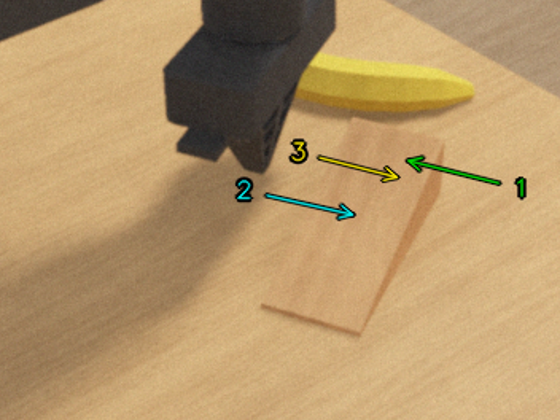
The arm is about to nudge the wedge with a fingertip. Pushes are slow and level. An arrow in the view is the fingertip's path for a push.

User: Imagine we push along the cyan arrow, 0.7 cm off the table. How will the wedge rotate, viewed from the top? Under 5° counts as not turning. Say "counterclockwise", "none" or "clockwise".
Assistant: none
